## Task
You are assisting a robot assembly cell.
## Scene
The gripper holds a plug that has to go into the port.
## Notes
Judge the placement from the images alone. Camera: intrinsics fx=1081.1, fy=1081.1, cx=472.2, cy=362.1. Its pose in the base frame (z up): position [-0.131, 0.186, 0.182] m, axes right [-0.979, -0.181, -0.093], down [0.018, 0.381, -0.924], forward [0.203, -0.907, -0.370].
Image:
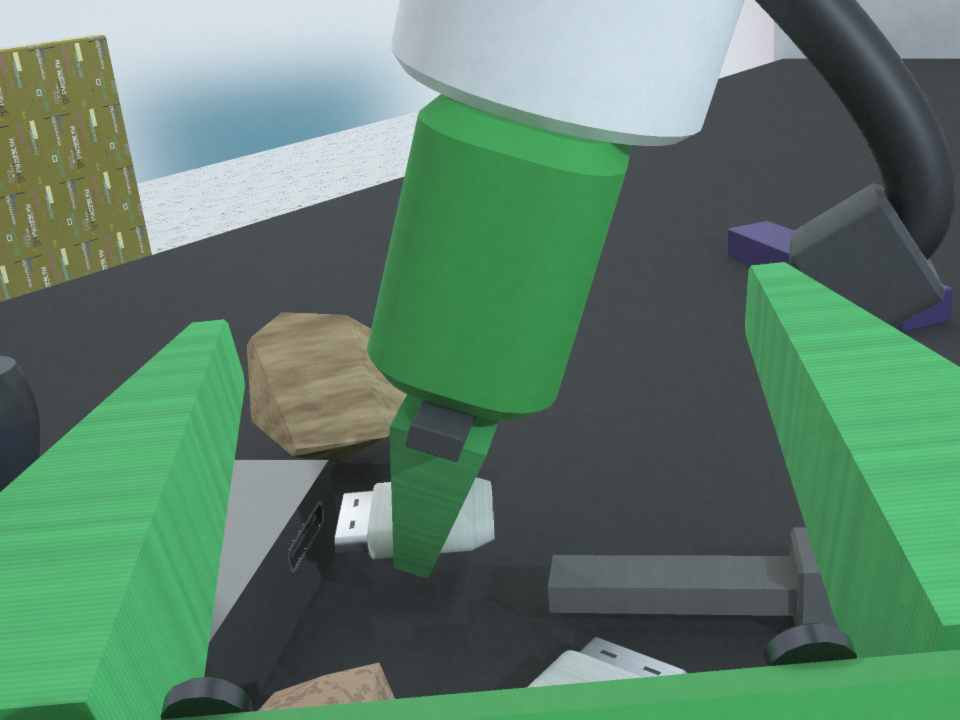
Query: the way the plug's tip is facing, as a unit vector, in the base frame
[0.98, 0.19, 0.00]

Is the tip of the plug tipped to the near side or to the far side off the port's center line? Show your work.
If it were straight, the plug would be seen about 71° from end-on
It's seen about 81° from end-on
Its tail end leans 81 - 71 = 10° to the far side, so its tip points to the near side
Final answer: Near side

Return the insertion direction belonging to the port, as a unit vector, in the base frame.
[1.00, 0.00, 0.00]

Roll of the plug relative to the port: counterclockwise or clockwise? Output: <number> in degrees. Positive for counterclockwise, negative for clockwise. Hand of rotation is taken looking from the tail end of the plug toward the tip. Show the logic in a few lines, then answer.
Across its tip, its midline runs from x=338, y=514 to x=341, y=531
Matched to the port, that would run from x=338, y=514 to x=341, y=531
So it's rolled about 0°
Final answer: 0

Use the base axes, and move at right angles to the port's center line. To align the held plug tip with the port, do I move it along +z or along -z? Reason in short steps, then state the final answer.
Move toward the bottom of the picture ≈ 3.4 mm, along [0.00, 0.52, -0.85]
Move to the far side ≈ 0.6 mm, along [0.00, -0.85, -0.52]
z: 3.4 × -0.85 + 0.6 × -0.52 = -3.2 mm
Final answer: -z

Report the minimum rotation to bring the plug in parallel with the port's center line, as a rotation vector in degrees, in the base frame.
[0, 0, -11]

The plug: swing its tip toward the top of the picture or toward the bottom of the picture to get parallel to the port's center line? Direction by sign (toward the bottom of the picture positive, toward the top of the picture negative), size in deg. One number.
-6

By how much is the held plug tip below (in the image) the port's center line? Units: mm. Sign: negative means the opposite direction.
-3.4

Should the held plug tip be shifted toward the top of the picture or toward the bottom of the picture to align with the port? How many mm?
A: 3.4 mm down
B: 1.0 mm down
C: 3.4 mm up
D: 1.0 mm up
A
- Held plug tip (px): x=340, y=523
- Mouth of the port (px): x=306, y=535
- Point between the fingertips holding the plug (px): x=427, y=533
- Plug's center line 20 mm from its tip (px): x=415, y=516
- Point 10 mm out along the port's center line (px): x=342, y=536
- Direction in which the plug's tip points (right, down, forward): [-1.00, 0.09, 0.03]
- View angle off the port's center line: 70°
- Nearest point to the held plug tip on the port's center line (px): x=340, y=536
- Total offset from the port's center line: 3.5 mm
